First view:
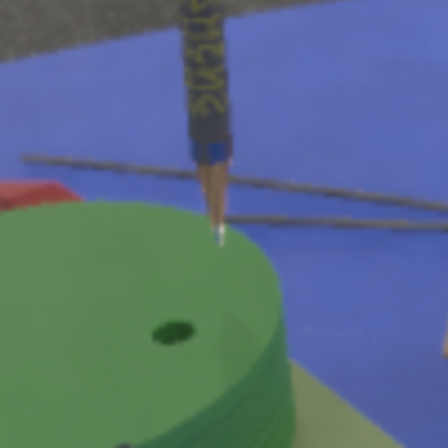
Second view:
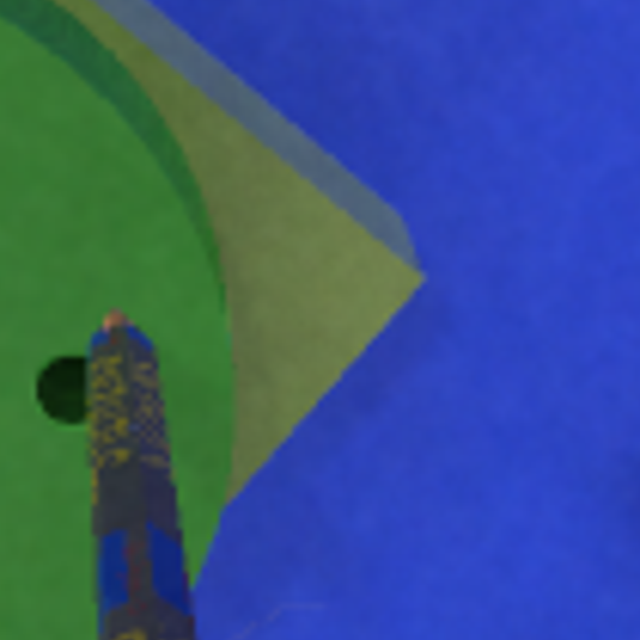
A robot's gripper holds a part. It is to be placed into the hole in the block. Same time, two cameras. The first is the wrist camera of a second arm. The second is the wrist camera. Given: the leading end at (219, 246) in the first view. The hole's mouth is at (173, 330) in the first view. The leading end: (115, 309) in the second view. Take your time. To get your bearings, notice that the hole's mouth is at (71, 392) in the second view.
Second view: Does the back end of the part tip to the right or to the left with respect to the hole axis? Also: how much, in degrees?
2 degrees right

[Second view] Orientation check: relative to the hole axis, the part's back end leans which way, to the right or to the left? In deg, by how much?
2 degrees right

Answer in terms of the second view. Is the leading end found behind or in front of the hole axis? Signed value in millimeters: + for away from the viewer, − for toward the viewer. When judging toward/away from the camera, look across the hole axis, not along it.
-12.9

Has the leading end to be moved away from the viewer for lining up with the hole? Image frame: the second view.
yes

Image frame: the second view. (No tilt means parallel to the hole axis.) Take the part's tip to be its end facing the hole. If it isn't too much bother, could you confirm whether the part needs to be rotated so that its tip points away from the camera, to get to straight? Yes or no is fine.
No
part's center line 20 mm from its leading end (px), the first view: (211, 142)
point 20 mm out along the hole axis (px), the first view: (156, 230)
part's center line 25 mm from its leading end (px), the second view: (122, 381)
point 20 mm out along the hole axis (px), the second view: (65, 458)
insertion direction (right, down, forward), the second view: [0.00, -0.49, 0.87]
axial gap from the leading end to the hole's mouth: 10.3 mm
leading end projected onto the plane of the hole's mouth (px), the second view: (116, 279)
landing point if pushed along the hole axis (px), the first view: (226, 296)

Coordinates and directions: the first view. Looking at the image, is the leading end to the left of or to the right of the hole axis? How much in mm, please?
10.2 mm right

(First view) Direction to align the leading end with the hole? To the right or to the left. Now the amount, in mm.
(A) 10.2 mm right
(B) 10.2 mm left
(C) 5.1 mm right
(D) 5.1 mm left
B
